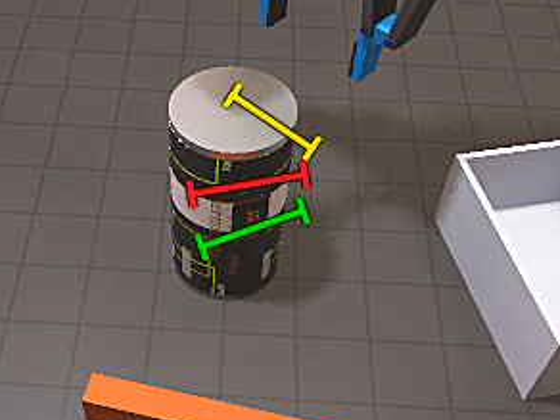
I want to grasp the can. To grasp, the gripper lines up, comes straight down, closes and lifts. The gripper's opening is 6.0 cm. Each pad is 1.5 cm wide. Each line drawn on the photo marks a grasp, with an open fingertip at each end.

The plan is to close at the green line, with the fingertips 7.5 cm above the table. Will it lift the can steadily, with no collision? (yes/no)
no
